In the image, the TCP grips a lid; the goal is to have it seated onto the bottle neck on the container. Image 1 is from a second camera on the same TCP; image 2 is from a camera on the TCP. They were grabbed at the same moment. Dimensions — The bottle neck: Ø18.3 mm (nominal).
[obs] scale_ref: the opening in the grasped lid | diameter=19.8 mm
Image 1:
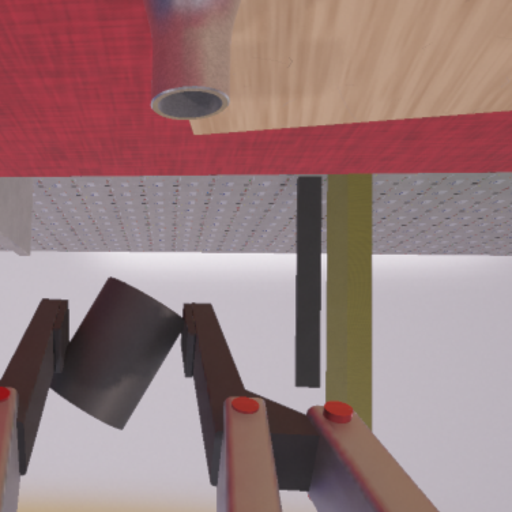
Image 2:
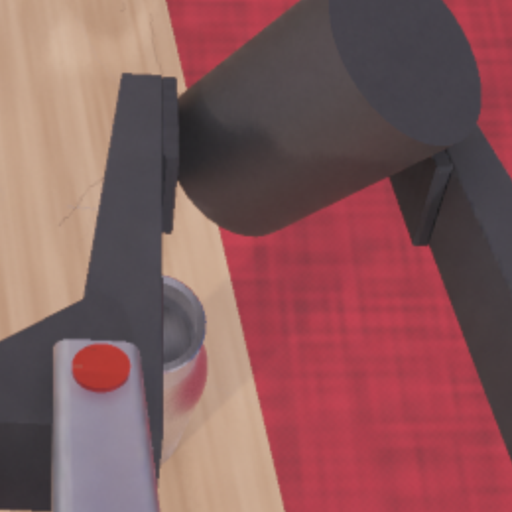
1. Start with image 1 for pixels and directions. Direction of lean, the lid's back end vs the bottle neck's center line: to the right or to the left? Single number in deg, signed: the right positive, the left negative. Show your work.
Leading end at (147, 299)
30 mm back along its center line: (85, 403)
If it were straight, that would be at (144, 421)
The difference has a component of 59.2 px to the left
At about 4.06 px/mm, that's 59.2 / 4.06 = 14.6 mm
Its back end leans asin(14.6 / 30) = 29° that way, so its leading end points to the right
Answer: -29
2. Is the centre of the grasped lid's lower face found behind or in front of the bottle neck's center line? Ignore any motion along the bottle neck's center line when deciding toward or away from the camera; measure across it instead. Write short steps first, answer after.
Image 1: leading end at (147, 299), bottle neck at (189, 105)
Image 2: leading end at (235, 157), bottle neck at (154, 322)
Let g be the gap along the axis, d the offset away from image 1's camera, and s the offset to the right in image 1
s ≈ -8.8 mm
In image 1 it looks 45.2 mm out along the axis: 0.92 g + 0.4 d + 0.01 s = 45.2
In image 2 it looks 23.4 mm out along the axis: 0.28 g + 0.94 d - 0.18 s = 23.4
Solving: g = 45.0 mm, d = 9.8 mm
Answer: behind
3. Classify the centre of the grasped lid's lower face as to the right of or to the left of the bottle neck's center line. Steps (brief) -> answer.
Leading end at (147, 299), bottle neck at (189, 105)
Gap along the axis ≈ 45.2 mm
Pushed straight on, it lands at (152, 122)
Its miss has a component of 36.4 px to the left
Scale that way ≈ 4.14 px/mm
Offset = 36.4 / 4.14 = 8.8 mm
Answer: left
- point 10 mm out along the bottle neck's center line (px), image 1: (188, 146)
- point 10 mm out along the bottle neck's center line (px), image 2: (157, 305)
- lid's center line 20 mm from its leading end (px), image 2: (339, 92)
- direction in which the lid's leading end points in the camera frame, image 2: [-0.51, 0.34, 0.79]
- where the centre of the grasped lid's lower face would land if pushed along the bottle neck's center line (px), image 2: (202, 269)
